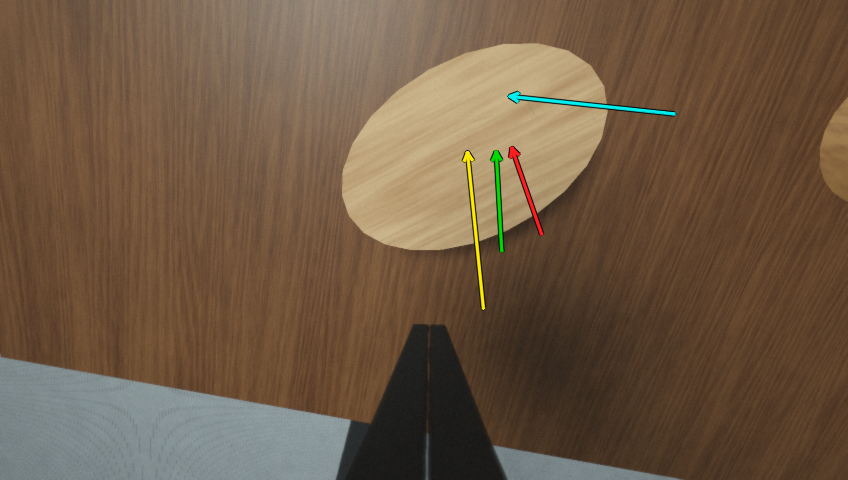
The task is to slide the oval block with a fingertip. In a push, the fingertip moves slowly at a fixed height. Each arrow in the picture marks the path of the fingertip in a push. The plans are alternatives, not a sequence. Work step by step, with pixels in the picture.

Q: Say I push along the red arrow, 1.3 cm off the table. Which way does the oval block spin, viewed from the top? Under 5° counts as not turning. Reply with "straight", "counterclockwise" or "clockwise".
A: Center of mass: (467, 150)
Path: (541, 234) to (511, 148)
Looking along the push, its line passes 2.0 cm right of the center of mass.
Pushing on the right turns it counterclockwise.
Answer: counterclockwise

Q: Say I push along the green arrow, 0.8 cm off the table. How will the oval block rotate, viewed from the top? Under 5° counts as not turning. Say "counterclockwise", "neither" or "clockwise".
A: Center of mass: (467, 150)
Path: (501, 250) to (496, 152)
Looking along the push, its line passes 1.5 cm right of the center of mass.
Pushing on the right turns it counterclockwise.
Answer: counterclockwise
